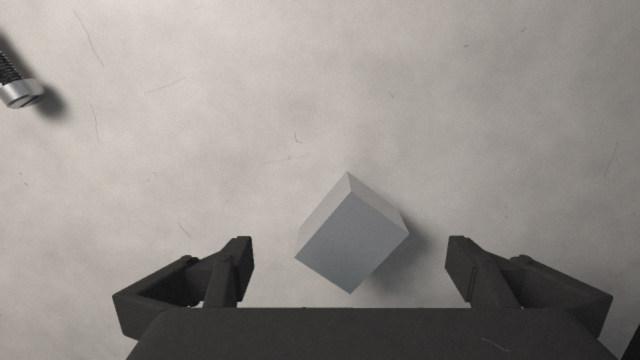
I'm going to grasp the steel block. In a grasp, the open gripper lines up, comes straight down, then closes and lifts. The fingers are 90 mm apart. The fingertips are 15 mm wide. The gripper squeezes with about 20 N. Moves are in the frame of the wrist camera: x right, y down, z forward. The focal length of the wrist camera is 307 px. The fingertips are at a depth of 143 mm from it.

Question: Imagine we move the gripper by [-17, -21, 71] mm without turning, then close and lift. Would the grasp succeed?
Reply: No

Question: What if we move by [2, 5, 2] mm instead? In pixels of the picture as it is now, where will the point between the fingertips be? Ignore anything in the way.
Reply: [352, 261]

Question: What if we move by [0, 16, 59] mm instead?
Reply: [340, 254]
